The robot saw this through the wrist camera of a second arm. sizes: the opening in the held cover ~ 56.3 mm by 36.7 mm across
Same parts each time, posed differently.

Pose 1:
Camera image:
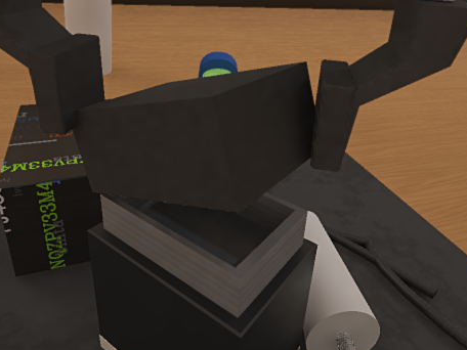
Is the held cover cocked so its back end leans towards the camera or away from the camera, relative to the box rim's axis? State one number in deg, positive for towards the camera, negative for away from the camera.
-14
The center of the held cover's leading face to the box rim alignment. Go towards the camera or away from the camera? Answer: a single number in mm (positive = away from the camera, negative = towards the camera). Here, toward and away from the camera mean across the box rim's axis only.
0.1
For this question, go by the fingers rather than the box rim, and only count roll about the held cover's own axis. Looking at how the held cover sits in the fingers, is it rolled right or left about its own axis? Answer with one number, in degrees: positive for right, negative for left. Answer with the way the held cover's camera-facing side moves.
-29
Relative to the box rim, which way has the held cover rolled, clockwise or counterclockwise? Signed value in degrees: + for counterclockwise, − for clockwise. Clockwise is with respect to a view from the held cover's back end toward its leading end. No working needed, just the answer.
-1
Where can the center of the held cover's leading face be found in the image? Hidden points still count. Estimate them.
(204, 171)

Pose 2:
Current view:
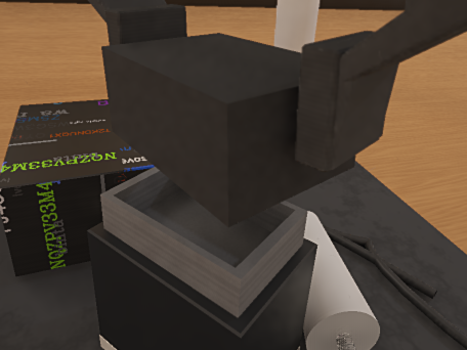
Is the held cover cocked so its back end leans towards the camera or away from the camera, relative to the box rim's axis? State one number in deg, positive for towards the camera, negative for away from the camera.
-2
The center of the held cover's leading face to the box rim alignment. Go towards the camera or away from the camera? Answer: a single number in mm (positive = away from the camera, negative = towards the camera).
4.8
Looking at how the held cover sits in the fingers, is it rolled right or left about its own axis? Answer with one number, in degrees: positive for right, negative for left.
-8
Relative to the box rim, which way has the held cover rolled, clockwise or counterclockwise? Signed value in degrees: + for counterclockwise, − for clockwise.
-16
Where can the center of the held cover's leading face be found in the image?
(223, 148)

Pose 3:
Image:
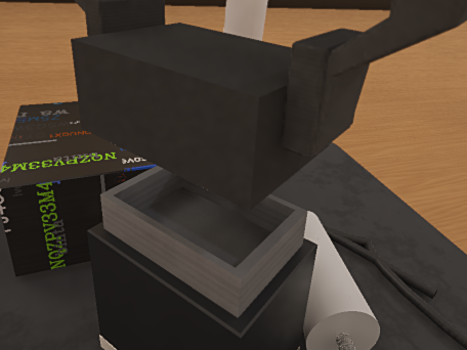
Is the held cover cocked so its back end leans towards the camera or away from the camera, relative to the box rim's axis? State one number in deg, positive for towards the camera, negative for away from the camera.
0
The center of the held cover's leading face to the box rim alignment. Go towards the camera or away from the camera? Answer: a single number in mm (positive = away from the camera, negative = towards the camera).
0.0
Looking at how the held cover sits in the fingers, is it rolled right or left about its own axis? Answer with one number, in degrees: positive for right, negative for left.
0
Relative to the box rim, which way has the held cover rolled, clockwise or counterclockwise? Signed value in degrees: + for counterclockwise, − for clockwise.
0
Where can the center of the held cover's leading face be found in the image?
(205, 137)

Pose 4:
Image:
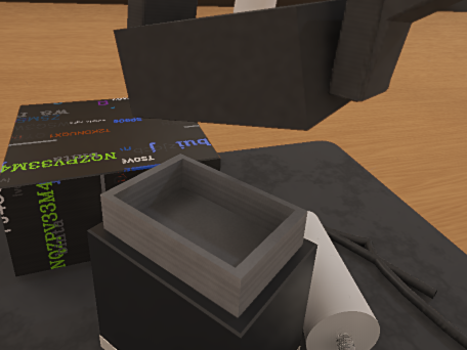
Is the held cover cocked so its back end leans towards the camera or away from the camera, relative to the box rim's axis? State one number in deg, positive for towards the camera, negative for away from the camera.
-9
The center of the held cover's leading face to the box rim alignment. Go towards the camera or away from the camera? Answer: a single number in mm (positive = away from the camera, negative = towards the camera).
-7.0
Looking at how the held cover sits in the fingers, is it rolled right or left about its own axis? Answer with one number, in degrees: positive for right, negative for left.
0
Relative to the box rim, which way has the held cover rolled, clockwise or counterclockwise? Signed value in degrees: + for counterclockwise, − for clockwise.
0
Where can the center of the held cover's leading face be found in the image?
(250, 103)

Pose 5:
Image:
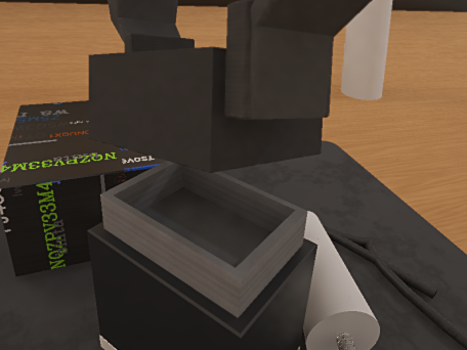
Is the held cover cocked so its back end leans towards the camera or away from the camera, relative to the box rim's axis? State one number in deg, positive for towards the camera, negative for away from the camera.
-19
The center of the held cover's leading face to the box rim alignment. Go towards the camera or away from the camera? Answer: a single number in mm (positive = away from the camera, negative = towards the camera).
-1.9
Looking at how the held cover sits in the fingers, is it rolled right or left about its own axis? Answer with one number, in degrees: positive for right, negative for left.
11
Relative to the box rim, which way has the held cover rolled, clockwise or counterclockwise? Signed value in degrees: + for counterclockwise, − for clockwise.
-11
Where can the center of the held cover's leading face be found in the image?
(198, 146)

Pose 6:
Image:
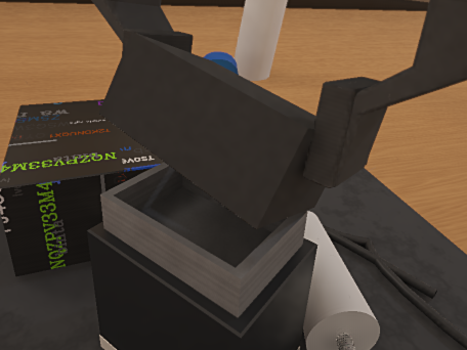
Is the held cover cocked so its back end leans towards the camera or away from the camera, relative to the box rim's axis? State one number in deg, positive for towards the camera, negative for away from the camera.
-12
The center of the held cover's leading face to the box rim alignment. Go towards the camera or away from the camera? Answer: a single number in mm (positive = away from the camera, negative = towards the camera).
-2.1
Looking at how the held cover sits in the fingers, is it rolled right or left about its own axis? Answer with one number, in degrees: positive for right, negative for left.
4
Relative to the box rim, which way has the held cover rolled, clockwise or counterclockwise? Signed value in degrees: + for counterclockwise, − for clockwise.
0
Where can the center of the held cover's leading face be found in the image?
(210, 162)

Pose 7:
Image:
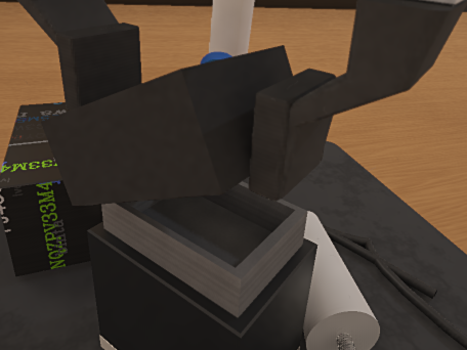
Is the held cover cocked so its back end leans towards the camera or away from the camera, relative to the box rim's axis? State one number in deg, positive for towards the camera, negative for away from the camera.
-20
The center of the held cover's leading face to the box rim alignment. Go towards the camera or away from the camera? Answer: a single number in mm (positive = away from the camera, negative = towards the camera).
5.2
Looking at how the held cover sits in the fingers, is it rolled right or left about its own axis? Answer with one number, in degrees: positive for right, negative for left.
-1
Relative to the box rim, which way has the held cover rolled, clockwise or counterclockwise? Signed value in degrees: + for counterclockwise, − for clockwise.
1
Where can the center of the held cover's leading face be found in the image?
(189, 171)
